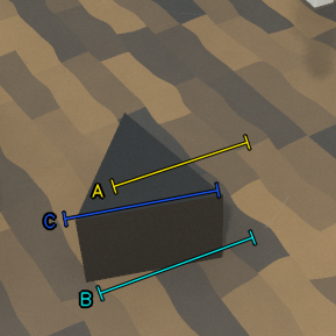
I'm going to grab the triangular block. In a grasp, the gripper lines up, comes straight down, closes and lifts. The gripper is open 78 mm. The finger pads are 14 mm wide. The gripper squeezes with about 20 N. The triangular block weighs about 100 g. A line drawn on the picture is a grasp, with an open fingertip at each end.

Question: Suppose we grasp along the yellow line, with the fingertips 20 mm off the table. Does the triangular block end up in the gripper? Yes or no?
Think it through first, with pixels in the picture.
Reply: Open fingertips: (113, 186) and (247, 142)
Way in: a finger hits the triangular block at (112, 160).
Answer: No
